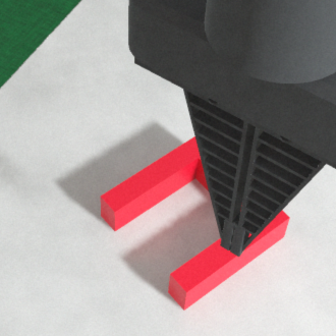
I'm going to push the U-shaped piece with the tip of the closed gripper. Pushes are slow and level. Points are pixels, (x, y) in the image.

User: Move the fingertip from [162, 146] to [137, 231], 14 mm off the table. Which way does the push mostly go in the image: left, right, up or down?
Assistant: down

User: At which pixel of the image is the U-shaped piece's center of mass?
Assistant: [202, 209]

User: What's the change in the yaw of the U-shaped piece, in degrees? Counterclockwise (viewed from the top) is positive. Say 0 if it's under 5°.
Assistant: 28
